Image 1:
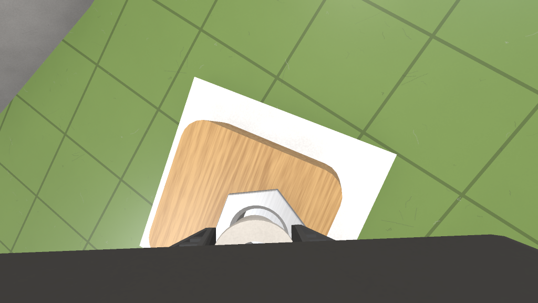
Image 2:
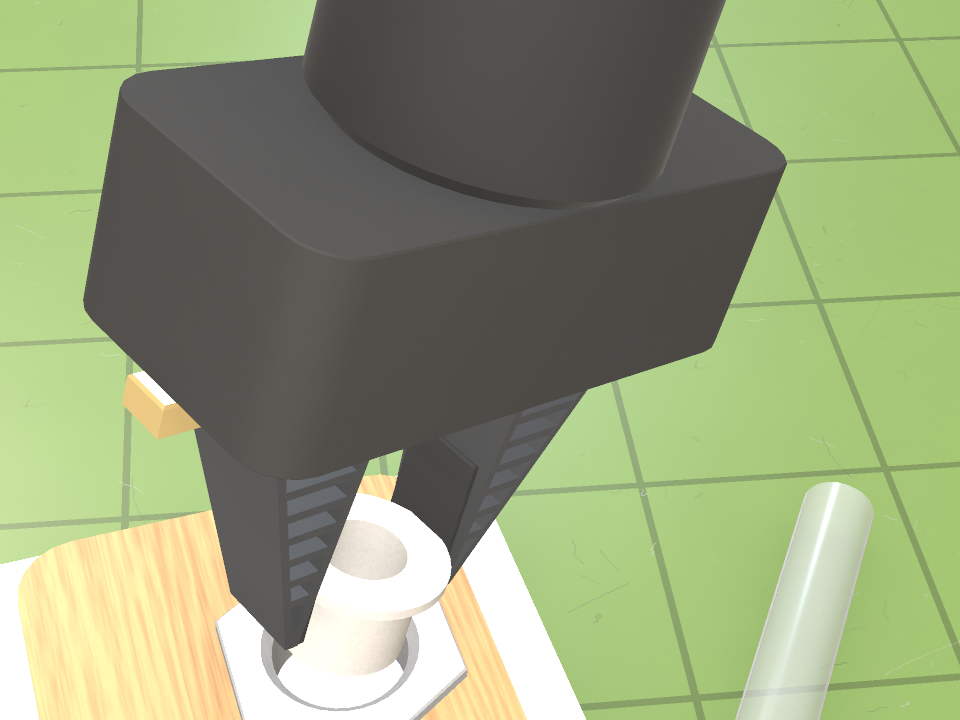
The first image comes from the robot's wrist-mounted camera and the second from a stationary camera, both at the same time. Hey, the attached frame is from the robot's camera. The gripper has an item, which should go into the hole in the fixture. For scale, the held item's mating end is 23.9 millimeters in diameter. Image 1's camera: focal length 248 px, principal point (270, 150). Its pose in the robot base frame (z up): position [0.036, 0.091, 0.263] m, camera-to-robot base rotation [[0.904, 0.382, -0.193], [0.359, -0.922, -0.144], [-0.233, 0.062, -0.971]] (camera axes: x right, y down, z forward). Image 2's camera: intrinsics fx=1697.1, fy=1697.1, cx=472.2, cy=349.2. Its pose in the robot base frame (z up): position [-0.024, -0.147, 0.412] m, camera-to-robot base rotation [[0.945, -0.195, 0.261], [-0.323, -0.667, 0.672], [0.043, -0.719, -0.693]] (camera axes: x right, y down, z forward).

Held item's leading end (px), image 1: (254, 241)
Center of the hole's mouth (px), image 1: (257, 236)
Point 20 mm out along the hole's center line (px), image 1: (243, 256)
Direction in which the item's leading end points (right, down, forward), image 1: [-0.07, -0.05, 1.00]
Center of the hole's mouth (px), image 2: (340, 644)
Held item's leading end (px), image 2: (339, 629)
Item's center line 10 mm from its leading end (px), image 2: (351, 588)
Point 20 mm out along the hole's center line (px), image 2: (338, 576)
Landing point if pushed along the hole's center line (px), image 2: (339, 645)
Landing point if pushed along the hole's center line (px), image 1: (257, 236)
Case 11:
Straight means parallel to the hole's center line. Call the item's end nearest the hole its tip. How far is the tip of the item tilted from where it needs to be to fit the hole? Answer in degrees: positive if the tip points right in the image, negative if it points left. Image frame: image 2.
-14°
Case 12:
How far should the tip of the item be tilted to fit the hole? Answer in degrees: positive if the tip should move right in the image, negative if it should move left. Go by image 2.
+14°
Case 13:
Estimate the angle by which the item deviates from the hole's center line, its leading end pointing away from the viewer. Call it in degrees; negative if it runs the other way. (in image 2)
-11
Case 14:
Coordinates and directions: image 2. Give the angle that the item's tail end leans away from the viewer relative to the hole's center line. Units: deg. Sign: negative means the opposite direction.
11
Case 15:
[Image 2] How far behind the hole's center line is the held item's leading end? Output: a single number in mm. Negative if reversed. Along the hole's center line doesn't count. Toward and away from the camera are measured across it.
-0.3
